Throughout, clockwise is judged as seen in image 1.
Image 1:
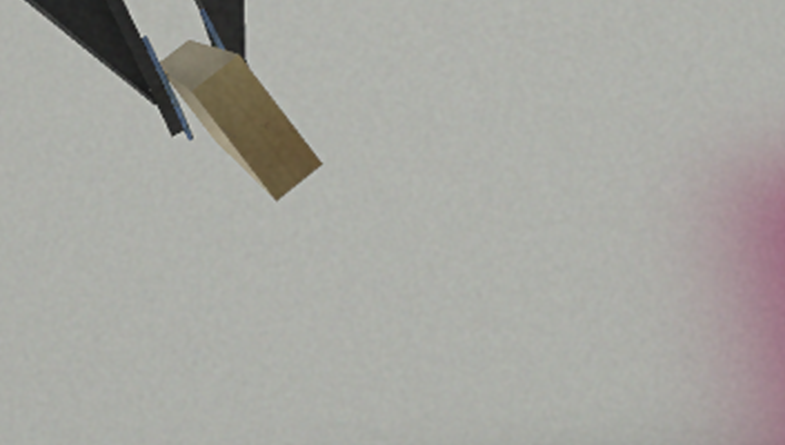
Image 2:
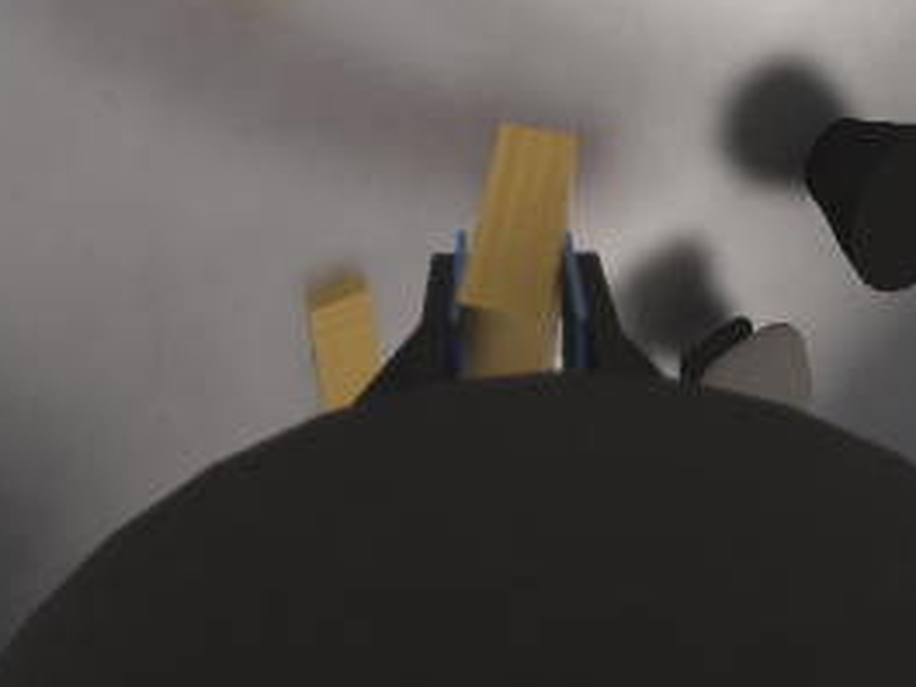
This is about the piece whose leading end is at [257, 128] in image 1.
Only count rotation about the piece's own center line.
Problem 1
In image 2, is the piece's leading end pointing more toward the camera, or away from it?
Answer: away
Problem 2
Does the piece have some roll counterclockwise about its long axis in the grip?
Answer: yes
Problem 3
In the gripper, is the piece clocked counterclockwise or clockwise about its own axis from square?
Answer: counterclockwise
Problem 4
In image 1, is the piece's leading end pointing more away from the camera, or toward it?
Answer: toward
